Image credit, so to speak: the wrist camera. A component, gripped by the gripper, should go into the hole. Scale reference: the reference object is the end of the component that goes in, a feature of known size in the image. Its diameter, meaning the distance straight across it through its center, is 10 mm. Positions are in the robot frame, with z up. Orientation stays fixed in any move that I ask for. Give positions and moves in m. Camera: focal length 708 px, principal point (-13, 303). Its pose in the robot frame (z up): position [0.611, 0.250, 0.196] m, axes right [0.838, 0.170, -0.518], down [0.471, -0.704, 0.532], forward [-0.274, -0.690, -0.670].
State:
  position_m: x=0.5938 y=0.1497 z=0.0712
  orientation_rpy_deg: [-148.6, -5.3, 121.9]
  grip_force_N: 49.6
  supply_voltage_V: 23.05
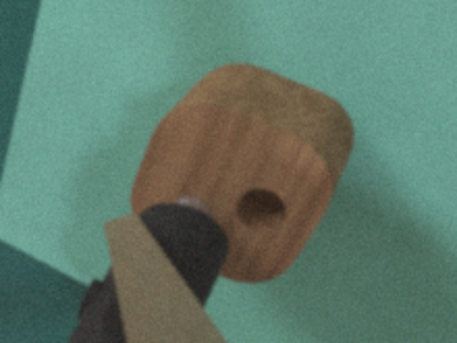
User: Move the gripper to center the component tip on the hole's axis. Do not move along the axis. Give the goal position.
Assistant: x=0.6065 y=0.1565 z=0.0712
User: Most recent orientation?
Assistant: [-148.6, -5.3, 121.9]
